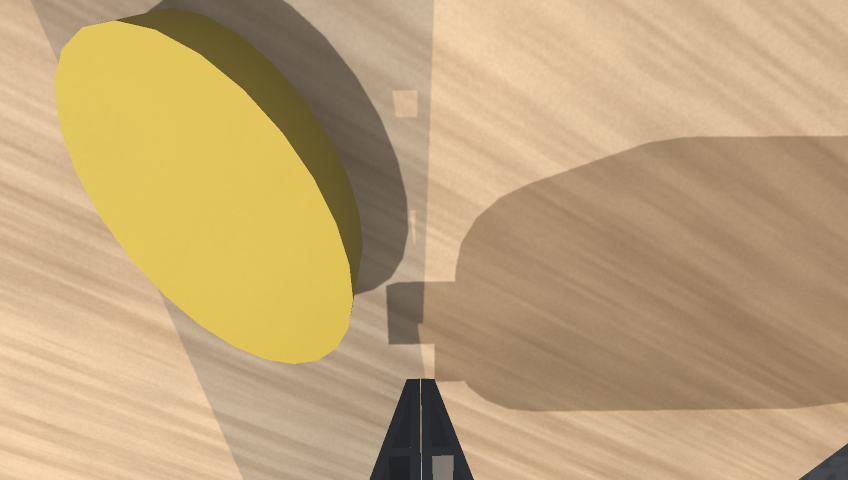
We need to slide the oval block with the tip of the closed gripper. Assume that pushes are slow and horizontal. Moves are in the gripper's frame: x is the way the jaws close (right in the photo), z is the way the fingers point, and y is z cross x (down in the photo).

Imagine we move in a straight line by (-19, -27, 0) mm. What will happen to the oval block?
It slides along with almost no turn.

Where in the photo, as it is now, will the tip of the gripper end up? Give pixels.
(326, 303)
